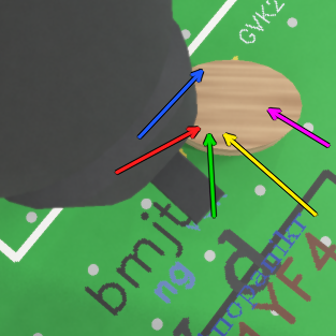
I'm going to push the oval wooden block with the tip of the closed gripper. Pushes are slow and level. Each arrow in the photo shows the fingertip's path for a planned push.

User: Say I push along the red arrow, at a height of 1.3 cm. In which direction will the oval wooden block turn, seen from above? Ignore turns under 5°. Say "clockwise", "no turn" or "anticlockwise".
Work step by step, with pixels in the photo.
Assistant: The push goes from [116, 172] to [197, 128].
In the photo, it goes mostly right.
The center of mass is at [231, 110].
The push's line passes through the center of mass.
Pushing right, through the center of mass, slides it with almost no turn.
Answer: no turn
